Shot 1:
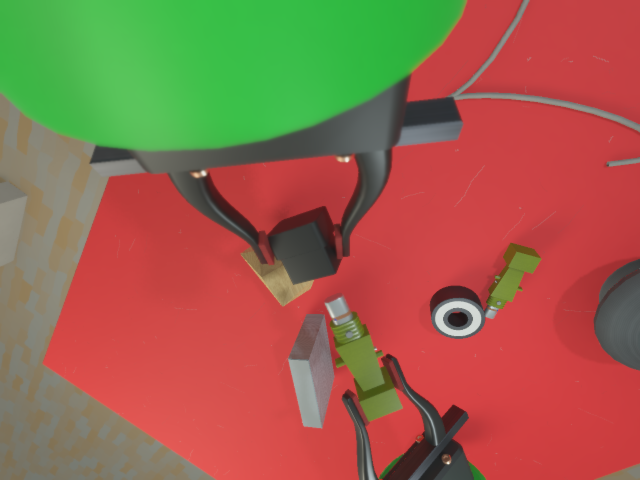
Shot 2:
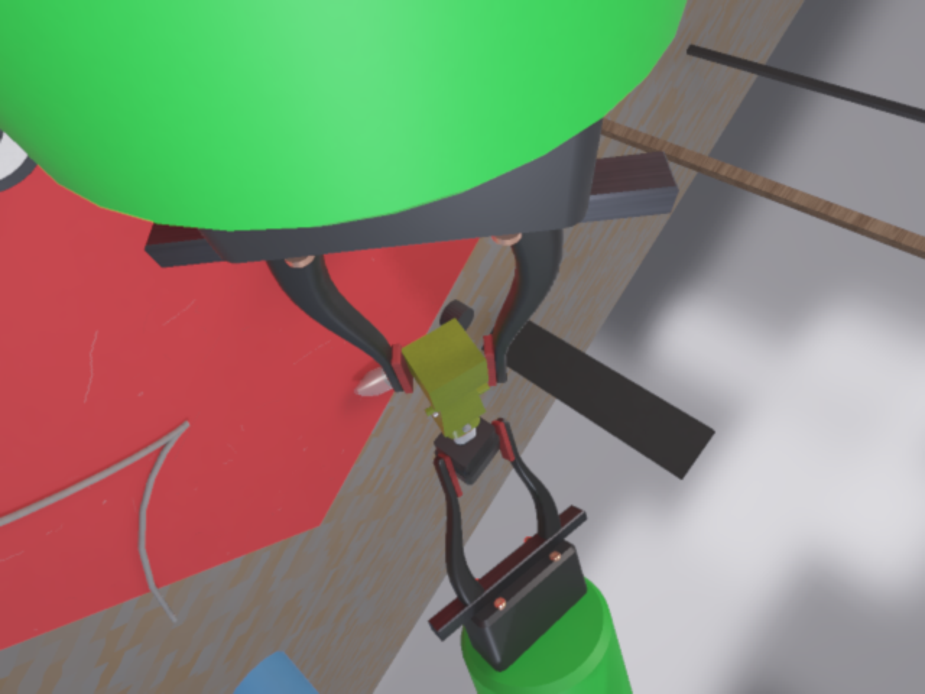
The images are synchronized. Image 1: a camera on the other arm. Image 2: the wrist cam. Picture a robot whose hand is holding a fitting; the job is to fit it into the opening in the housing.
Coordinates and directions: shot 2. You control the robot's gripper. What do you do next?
Turn the fitting 20° counterclockwise, as seen from its tail end. Move the fitting 4.7 mm farther from the camera. Then push it straight in.
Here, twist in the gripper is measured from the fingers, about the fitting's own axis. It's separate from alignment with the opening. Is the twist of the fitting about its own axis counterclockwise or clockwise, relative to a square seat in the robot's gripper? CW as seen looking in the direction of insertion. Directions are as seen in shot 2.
counterclockwise
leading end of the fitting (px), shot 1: (333, 297)
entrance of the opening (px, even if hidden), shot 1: (318, 269)
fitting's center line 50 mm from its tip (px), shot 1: (372, 382)
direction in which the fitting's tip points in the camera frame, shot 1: [-0.39, -0.87, -0.31]
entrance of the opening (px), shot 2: (464, 435)
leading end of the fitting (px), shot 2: (464, 435)
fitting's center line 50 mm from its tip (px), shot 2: (448, 376)
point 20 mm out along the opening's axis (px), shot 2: (459, 417)
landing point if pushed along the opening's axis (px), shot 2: (467, 445)
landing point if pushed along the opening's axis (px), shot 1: (321, 272)
